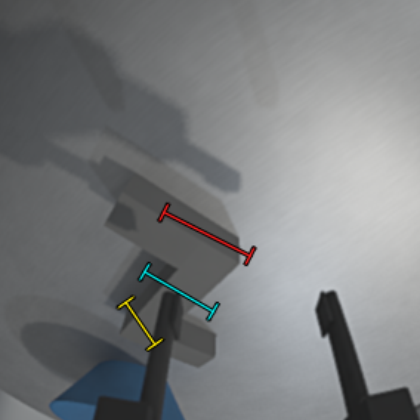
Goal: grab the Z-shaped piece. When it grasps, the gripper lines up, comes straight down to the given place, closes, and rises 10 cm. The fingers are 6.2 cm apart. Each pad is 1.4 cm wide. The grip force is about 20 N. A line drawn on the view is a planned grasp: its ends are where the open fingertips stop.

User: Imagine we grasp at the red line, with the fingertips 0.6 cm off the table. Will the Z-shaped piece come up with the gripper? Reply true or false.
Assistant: false
